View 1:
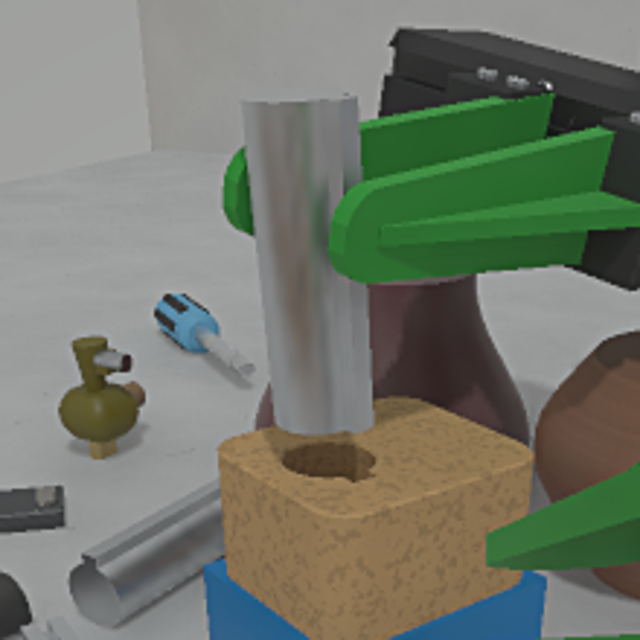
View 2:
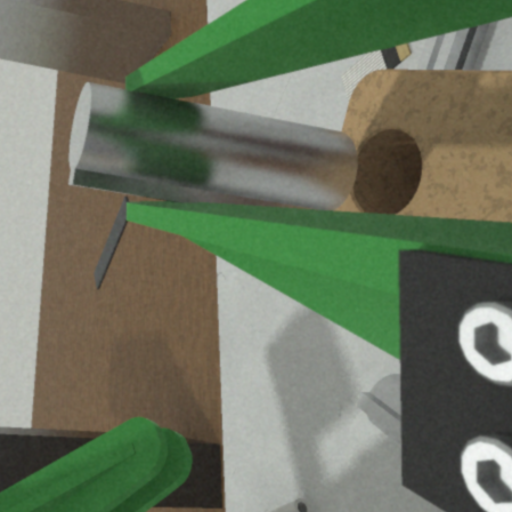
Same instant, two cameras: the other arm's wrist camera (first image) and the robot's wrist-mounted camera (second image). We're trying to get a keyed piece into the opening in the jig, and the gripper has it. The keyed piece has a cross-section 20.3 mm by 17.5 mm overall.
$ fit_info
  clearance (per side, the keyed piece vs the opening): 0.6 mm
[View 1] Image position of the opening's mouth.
(329, 457)
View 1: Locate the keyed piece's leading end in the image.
(320, 416)
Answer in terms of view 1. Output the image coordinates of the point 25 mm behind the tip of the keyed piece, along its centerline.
(309, 282)
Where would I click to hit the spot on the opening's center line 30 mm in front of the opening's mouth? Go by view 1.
(327, 304)
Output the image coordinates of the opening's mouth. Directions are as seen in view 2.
(382, 172)
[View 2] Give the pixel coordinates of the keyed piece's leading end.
(329, 171)
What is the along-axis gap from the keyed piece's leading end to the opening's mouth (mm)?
10
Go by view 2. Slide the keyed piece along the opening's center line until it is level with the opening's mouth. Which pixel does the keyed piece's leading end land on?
(369, 178)
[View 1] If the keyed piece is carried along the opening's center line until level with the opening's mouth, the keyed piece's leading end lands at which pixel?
(321, 464)
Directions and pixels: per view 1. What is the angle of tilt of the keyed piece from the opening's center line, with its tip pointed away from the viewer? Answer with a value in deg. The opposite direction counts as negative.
+2
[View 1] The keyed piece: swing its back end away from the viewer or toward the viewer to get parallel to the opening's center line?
Away
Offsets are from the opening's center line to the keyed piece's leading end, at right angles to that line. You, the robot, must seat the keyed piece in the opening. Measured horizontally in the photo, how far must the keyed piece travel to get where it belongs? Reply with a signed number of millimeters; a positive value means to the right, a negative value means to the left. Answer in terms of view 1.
+2 mm
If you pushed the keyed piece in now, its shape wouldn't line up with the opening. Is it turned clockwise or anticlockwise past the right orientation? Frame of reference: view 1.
It's turned anticlockwise past it.
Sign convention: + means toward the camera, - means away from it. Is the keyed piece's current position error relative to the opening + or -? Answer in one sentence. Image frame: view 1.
The error is +.
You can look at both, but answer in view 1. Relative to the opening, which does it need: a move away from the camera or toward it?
away
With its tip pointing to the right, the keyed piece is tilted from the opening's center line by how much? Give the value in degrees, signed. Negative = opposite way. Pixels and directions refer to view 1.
+3
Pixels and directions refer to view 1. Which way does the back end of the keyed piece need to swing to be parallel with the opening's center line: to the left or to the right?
Right
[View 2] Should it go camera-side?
Yes.
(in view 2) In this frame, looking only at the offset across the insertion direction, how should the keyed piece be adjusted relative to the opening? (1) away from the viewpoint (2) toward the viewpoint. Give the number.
2
